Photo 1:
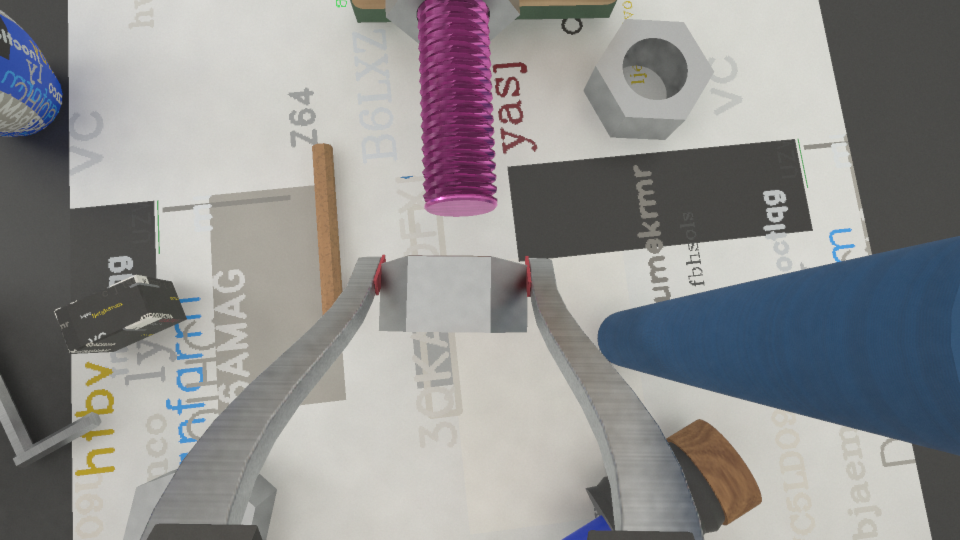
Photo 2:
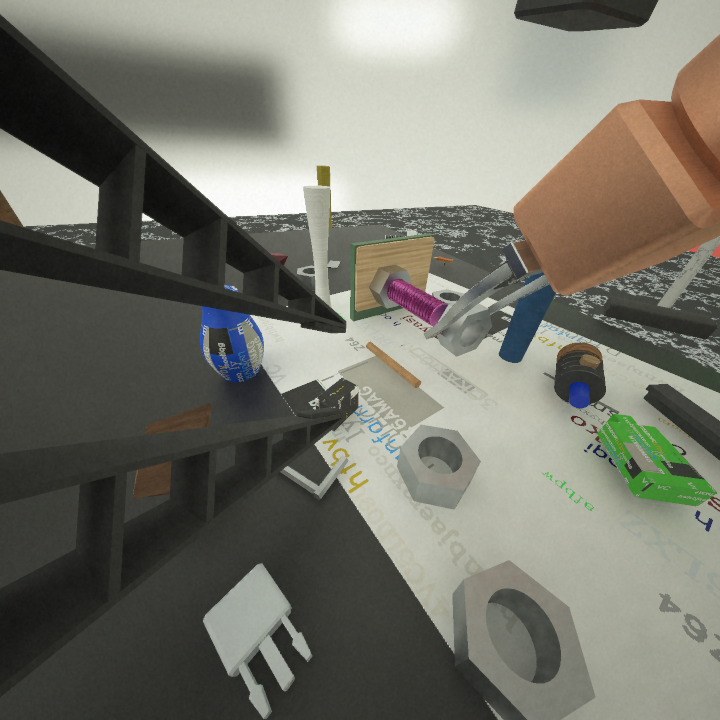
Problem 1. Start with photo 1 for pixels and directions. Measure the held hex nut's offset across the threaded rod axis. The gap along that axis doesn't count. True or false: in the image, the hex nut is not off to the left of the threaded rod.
False
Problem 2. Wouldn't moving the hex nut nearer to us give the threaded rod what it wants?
No
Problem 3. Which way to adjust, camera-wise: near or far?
Far.
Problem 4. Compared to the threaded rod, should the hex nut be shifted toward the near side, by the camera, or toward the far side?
Toward the far side, 3.4 mm.
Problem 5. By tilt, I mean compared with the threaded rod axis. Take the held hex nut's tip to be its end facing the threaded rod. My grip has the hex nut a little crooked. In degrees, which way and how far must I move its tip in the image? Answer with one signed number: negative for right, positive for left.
3°
